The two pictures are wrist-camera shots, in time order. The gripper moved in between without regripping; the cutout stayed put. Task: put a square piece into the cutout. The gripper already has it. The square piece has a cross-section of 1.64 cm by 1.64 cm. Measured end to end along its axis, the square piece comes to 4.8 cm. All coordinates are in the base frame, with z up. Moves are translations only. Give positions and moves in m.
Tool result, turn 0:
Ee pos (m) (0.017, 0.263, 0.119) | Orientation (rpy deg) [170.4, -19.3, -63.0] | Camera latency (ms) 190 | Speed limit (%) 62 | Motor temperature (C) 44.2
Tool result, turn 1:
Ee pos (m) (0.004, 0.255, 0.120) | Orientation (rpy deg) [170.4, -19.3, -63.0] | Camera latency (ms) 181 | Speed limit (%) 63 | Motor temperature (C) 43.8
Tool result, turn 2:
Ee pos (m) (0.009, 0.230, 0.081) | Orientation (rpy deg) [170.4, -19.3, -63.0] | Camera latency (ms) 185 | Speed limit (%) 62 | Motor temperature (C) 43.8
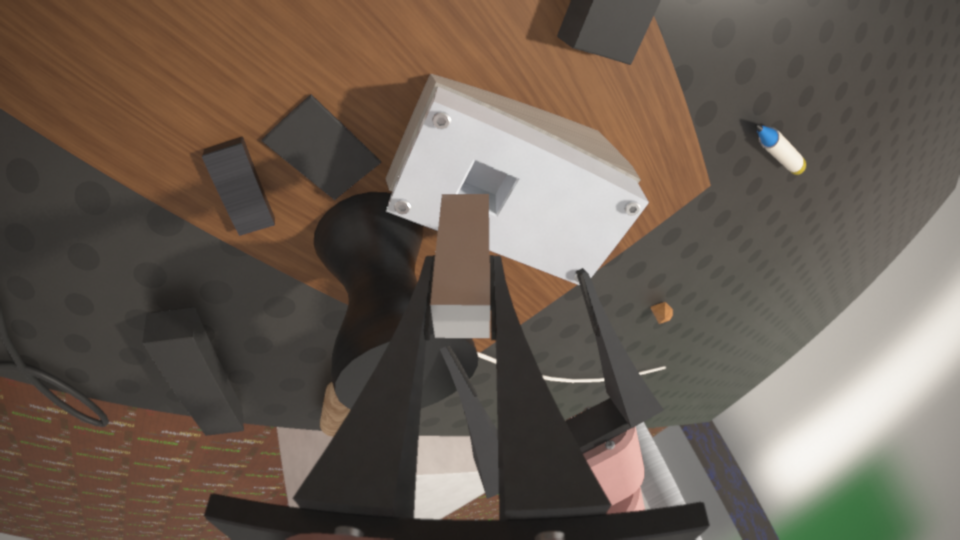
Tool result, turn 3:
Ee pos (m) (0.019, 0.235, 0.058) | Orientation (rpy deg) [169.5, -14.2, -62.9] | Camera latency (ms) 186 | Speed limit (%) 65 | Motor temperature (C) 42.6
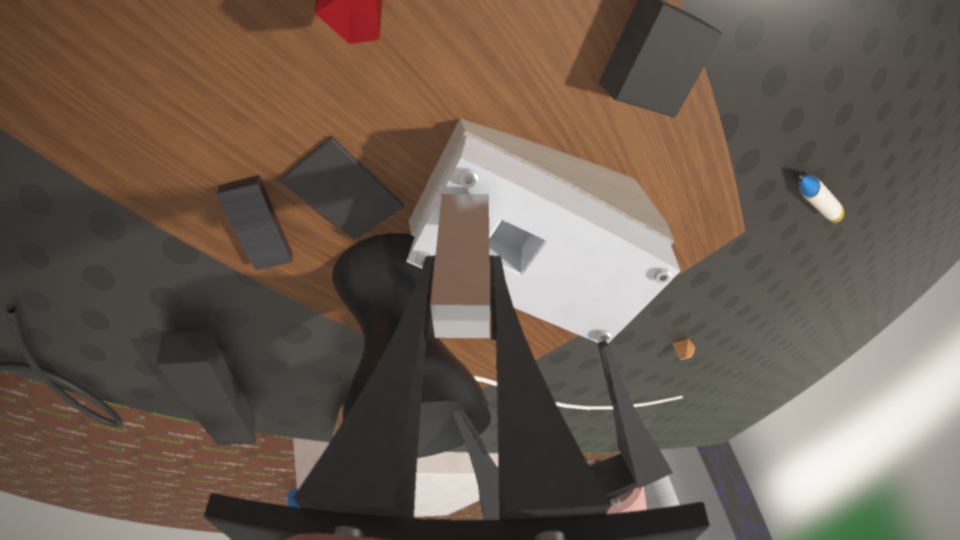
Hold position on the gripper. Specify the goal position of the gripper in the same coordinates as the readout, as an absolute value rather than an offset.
(0.019, 0.235, 0.058)
